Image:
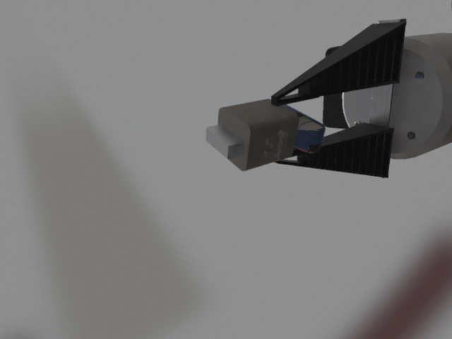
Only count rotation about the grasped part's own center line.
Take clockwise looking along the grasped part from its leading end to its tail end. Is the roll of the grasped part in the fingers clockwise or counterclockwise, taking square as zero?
Clockwise
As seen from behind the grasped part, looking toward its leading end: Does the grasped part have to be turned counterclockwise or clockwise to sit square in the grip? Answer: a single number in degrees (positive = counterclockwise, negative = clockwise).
-13
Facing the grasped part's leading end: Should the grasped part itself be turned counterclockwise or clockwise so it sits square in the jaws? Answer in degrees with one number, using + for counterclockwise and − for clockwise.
13
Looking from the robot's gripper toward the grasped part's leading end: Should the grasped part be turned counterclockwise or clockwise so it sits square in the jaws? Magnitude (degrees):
13 degrees clockwise
